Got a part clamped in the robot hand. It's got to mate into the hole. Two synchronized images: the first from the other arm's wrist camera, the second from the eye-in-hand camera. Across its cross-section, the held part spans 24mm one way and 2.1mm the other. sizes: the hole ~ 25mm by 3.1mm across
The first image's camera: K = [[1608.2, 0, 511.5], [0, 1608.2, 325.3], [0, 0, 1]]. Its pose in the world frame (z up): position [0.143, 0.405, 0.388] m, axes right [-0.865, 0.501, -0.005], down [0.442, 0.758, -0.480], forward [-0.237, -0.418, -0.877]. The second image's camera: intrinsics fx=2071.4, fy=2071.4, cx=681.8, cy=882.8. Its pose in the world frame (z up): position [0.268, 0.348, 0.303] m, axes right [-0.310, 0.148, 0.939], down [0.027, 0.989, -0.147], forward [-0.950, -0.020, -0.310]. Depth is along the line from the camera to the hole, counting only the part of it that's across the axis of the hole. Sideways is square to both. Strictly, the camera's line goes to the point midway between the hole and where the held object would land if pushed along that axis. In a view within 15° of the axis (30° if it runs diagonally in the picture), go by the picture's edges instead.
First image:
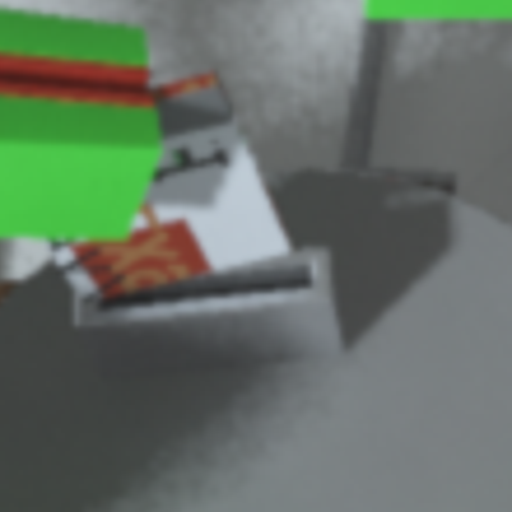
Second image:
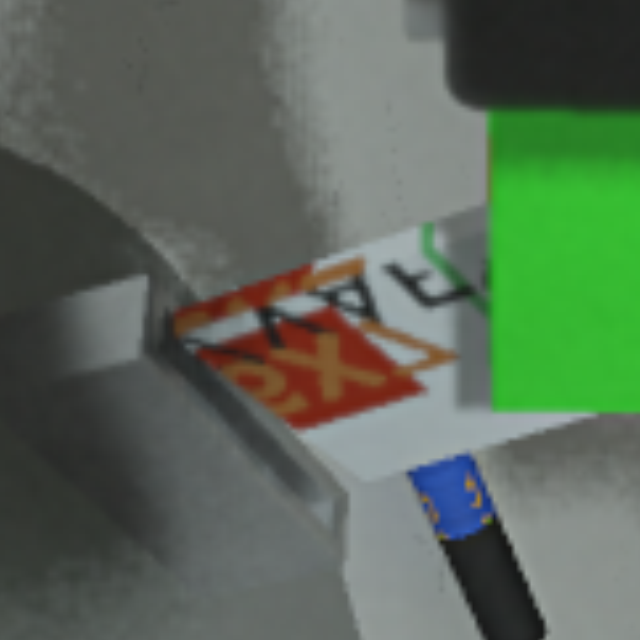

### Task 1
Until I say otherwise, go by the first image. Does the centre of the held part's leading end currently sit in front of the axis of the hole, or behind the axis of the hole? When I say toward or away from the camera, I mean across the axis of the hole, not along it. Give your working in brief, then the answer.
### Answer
The first image: leading end at x=187, y=270, hole at x=203, y=285
The second image: leading end at x=273, y=403, hole at x=257, y=430
Let g be the gap along the axis, d the offset away from the first image's camera, and s the offset to the right in the first image
s ≈ -1.2 mm
In the first image it looks 2.2 mm out along the axis: 0.53 g + 0.85 d = 2.2
In the second image it looks 1.7 mm out along the axis: 0.89 g + 0.19 d + 0.41 s = 1.7
Solving: g = 2.2 mm, d = 1.2 mm
Final answer: Behind

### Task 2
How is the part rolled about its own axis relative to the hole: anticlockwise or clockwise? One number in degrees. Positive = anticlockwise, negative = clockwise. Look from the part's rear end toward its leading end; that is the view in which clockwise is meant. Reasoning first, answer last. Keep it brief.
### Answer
Across its leading end, its midline runs from x=84, y=295 to x=289, y=245
Matched to the hole, that would run from x=84, y=285 to x=291, y=254
So it's rolled about 6° anticlockwise
Final answer: 6
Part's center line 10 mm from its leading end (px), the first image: x=162, y=224
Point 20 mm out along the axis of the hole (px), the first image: x=170, y=188
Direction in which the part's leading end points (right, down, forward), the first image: [0.10, 0.46, 0.88]
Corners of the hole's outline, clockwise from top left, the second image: x=167, y=313, x=338, y=499, x=336, y=532, x=163, y=349
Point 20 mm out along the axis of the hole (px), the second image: x=496, y=371
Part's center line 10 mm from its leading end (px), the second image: x=386, y=367
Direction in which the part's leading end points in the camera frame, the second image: [-0.90, 0.17, 0.39]
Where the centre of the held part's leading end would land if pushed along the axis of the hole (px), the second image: x=248, y=409
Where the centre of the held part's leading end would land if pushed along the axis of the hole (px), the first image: x=191, y=279

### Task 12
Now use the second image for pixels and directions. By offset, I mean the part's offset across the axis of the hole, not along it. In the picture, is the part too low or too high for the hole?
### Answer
It's too high in the picture.

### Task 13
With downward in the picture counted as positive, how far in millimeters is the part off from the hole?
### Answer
-1.6 mm
